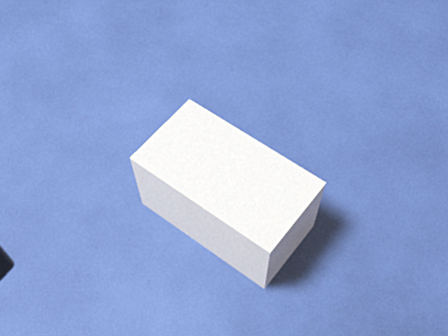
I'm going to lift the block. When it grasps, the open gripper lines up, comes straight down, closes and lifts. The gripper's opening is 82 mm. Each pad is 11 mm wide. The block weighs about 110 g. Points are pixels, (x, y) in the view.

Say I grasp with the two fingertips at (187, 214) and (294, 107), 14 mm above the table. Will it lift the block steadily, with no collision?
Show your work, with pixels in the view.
Way in: a finger hits the block at (186, 196).
Answer: No.
